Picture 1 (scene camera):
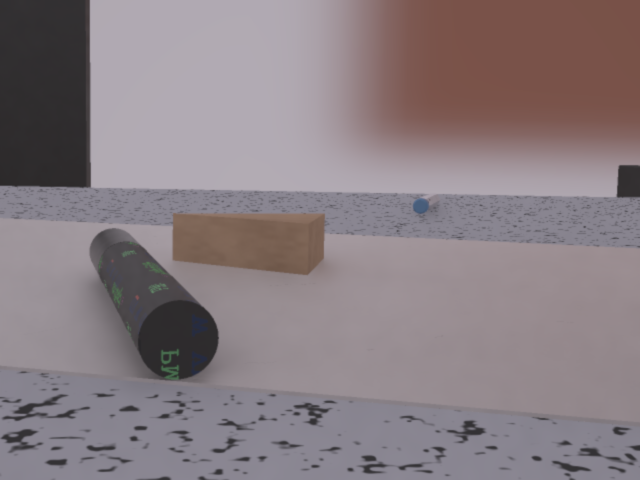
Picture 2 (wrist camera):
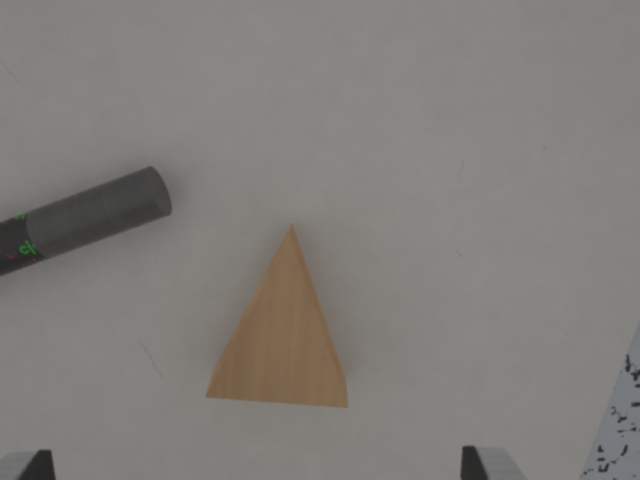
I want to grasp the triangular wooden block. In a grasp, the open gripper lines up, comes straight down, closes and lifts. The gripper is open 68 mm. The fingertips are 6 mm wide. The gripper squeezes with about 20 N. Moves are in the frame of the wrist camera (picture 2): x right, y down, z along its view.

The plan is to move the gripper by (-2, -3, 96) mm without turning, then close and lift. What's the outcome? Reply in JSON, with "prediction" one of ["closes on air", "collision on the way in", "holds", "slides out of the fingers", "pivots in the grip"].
{"prediction": "holds"}

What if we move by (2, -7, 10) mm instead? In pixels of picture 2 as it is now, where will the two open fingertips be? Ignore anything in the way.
(91, 403) and (460, 400)

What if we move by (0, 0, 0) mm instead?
(55, 463) and (460, 459)

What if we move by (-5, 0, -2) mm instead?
(20, 470) and (435, 467)

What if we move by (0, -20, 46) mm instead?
(137, 312) and (417, 310)
